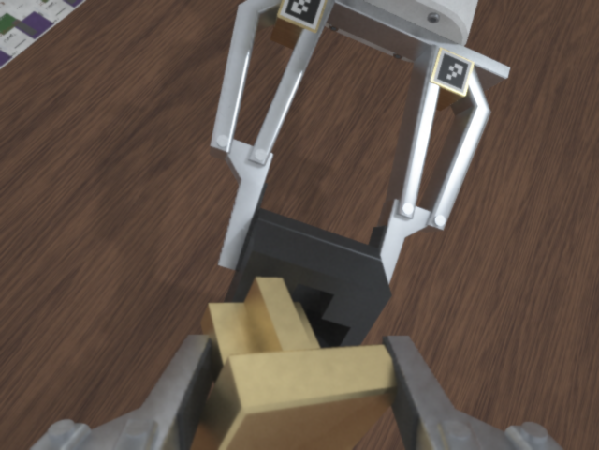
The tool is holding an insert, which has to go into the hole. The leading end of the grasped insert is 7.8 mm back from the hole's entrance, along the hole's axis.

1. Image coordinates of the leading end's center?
x=251, y=310
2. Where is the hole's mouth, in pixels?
x=296, y=326
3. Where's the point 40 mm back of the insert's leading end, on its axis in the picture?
x=291, y=427
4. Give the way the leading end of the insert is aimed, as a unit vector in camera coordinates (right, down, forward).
[-0.34, -0.63, 0.69]
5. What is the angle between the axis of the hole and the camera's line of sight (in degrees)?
43 degrees
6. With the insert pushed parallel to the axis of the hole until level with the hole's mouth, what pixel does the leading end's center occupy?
x=254, y=295
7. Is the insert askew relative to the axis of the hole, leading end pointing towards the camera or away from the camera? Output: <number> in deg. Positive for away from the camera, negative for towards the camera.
-11
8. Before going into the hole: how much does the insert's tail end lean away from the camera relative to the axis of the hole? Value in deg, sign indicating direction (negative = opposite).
11
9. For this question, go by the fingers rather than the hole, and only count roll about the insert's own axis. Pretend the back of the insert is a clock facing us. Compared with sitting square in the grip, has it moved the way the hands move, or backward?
It has moved the way the hands move, 23°.
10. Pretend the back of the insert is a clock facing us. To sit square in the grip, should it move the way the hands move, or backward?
It should move backward, 23°.
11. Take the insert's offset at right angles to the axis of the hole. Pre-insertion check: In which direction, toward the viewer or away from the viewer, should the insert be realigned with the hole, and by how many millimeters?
Away from the viewer, 13 mm
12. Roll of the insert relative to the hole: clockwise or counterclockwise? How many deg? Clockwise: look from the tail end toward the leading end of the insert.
0 degrees
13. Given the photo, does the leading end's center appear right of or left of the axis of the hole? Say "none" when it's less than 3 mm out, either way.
left
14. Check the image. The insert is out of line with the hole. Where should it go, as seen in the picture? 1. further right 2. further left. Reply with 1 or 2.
1
